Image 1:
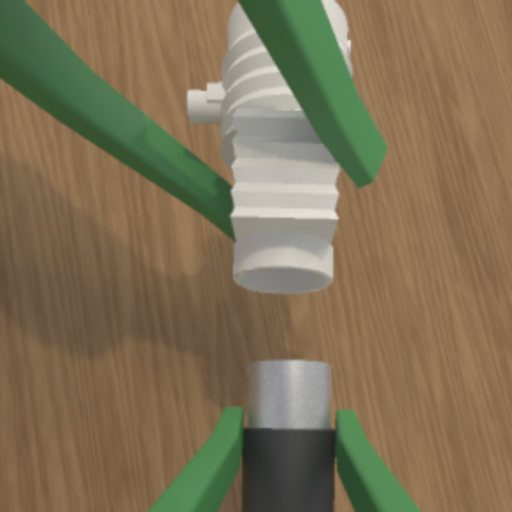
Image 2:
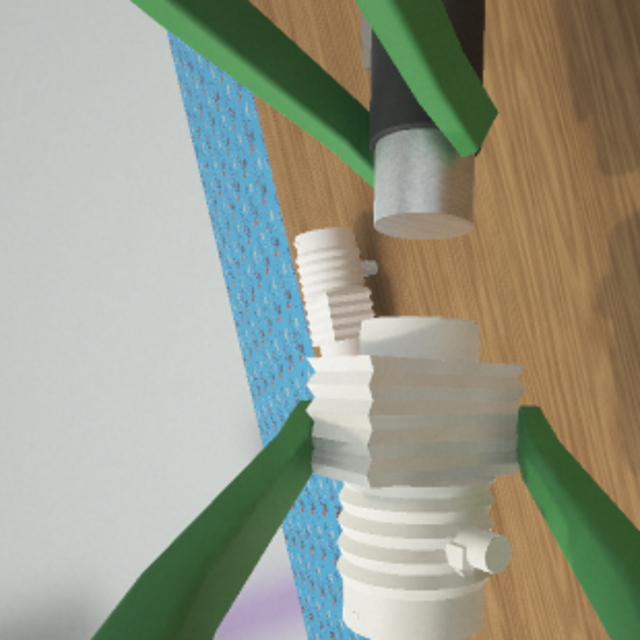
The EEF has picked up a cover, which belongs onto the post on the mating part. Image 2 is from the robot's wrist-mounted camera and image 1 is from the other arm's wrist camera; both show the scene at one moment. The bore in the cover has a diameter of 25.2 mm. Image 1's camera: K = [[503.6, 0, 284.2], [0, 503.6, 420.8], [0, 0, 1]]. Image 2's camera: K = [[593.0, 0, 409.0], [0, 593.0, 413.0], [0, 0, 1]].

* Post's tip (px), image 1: (290, 364)
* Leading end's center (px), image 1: (282, 281)
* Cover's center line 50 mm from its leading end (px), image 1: (286, 106)
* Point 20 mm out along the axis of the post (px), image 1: (291, 295)
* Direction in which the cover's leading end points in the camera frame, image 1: [-0.02, 1.00, 0.01]
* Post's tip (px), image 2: (423, 227)
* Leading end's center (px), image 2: (420, 323)
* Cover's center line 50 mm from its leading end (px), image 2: (415, 531)
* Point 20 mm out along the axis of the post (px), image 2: (421, 310)
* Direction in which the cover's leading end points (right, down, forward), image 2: [0.02, -1.00, -0.04]
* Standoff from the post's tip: 23 mm
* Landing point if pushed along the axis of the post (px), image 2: (422, 223)
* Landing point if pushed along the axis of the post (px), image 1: (281, 364)
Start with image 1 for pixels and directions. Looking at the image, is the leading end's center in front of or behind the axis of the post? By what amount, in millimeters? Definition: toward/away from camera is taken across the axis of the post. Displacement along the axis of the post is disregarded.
In front, 2 mm
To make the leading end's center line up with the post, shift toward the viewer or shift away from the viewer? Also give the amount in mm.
Away, 2 mm
